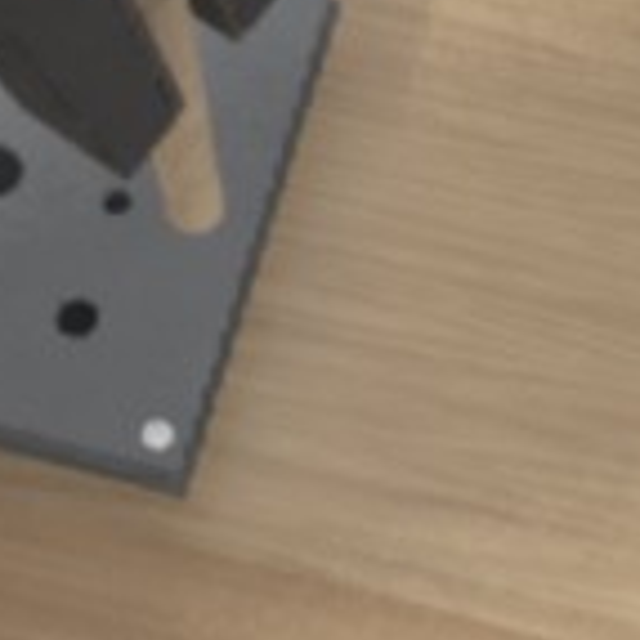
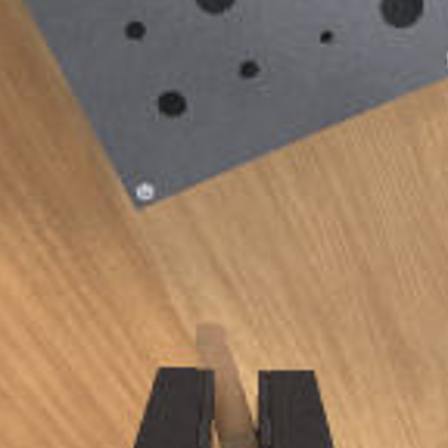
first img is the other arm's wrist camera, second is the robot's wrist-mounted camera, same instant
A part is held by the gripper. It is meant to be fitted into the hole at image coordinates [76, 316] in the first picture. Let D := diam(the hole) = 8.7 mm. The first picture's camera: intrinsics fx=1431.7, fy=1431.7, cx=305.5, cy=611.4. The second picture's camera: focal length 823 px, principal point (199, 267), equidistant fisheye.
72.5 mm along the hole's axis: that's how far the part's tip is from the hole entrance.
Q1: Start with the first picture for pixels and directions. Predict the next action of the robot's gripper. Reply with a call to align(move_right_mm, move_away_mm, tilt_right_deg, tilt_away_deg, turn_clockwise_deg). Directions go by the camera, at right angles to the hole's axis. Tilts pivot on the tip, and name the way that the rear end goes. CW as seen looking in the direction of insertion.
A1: align(-23.0, 25.1, 1, -5, 0)
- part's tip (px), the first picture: (195, 208)
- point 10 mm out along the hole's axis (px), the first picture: (68, 293)
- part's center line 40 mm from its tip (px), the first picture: (153, 5)
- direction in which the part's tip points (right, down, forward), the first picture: [0.05, 0.31, 0.95]
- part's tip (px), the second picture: (210, 336)
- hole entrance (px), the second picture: (171, 104)
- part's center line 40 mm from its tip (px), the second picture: (237, 435)
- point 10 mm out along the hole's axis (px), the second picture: (173, 116)
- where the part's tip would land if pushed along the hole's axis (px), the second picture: (185, 204)
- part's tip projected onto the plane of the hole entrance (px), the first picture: (224, 406)
